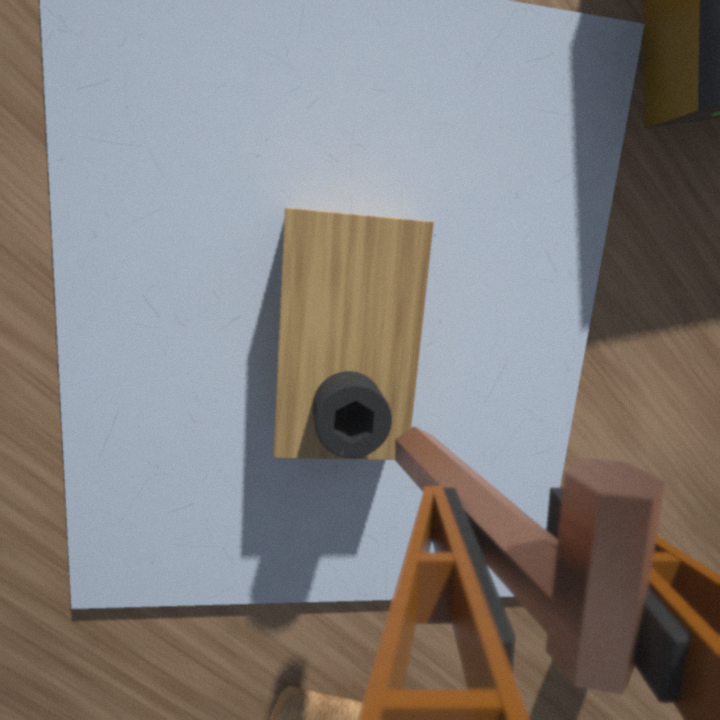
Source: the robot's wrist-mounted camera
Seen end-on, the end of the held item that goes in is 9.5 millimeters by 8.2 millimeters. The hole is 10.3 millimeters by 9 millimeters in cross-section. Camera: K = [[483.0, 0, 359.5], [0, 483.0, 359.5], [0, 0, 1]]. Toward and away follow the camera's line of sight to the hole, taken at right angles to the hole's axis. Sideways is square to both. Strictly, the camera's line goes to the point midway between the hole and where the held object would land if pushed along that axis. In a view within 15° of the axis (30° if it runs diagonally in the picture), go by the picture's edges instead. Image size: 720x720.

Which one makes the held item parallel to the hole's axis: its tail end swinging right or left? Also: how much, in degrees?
8.1° left
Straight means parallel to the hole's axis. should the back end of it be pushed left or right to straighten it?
left
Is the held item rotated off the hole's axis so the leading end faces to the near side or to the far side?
near side
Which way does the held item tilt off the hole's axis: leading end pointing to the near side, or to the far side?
near side
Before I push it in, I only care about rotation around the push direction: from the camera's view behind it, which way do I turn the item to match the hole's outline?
Clockwise
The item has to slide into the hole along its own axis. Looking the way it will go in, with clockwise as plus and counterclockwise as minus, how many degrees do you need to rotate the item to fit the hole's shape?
+4.6°
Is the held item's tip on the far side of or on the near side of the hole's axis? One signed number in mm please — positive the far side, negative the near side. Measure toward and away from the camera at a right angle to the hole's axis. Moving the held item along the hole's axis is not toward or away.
7.0
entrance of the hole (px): [354, 422]
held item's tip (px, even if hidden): [412, 446]
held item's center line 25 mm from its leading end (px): [473, 506]
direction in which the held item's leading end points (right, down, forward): [-0.30, -0.22, 0.93]
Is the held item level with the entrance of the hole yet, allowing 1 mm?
no
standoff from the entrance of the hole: 9.4 mm
